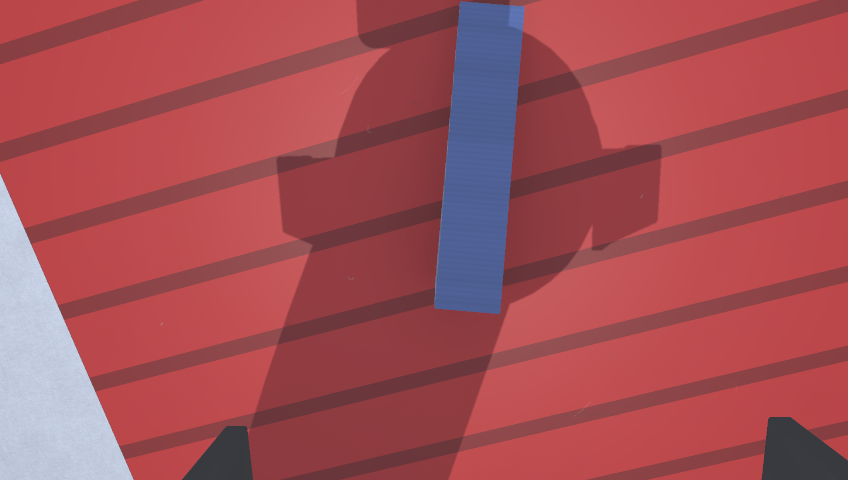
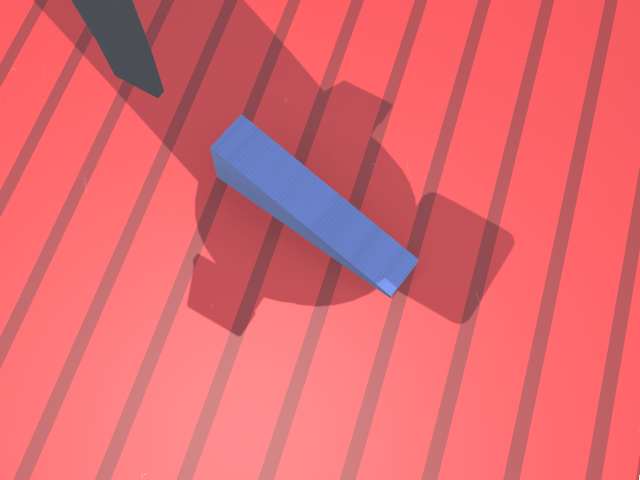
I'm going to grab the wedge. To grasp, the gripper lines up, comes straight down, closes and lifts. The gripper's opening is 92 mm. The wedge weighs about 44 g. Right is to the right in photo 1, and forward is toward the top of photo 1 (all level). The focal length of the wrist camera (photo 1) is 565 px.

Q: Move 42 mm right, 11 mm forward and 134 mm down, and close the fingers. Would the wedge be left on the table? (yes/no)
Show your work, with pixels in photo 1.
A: Open fingertips: [457, 247] and [685, 241]
Their height above the table: 8 mm
Way in: a finger hits the wedge at [449, 285].
Answer: yes

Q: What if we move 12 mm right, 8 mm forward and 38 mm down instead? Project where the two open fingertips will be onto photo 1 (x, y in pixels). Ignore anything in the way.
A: [348, 351] and [729, 343]

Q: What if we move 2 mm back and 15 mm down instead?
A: [276, 436] and [720, 428]

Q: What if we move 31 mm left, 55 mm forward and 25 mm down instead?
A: [124, 162] and [570, 147]

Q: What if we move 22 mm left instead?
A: [132, 472] and [636, 465]
